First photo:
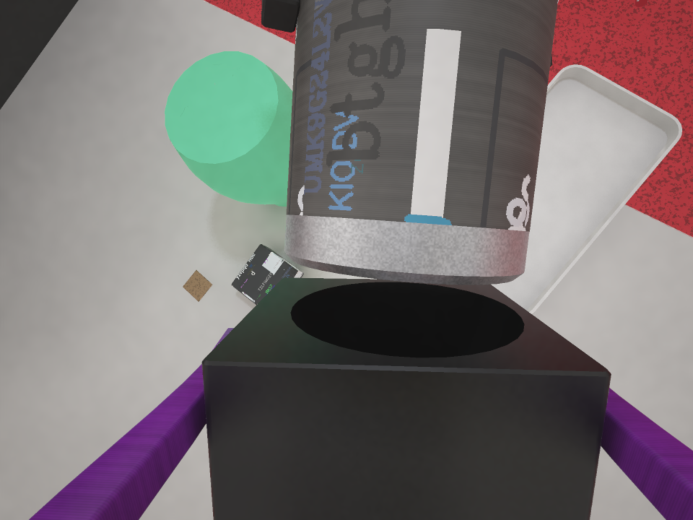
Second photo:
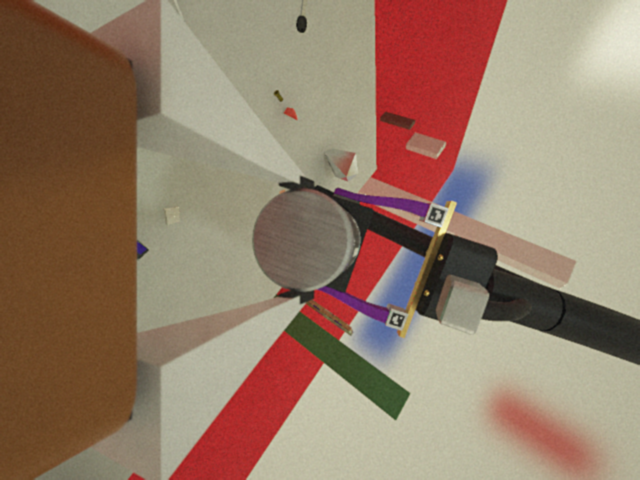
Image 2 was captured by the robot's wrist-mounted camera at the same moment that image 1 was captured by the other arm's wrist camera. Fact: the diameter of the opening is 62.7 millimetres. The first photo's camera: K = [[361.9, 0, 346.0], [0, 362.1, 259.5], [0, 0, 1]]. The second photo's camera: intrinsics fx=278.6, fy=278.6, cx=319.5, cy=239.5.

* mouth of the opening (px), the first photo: [402, 308]
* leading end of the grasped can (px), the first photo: [398, 265]
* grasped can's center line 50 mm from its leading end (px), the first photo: [415, 67]
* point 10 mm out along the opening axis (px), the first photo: [403, 274]
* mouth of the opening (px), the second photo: [322, 235]
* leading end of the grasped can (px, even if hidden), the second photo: [324, 239]
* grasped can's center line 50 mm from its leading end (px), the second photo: [309, 239]
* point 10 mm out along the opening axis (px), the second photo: [320, 235]
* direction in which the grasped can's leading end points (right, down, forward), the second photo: [0.22, 0.00, 0.98]
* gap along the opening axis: 13.4 mm
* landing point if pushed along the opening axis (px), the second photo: [326, 238]
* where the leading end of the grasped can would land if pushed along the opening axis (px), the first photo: [397, 313]

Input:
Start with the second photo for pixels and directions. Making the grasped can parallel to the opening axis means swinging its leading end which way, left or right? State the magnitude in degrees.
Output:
left, 3°

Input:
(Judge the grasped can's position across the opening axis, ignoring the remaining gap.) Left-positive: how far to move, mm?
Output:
3.9 mm

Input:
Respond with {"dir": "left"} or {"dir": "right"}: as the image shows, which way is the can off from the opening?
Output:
{"dir": "right"}

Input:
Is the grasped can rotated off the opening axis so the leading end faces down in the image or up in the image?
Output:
down

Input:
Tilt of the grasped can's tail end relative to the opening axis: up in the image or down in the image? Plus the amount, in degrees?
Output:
up, 5°

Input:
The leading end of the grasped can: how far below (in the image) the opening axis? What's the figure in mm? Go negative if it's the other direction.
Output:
3.2

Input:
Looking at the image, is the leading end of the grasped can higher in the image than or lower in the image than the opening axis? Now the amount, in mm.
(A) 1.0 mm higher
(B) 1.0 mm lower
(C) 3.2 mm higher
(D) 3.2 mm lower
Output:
D
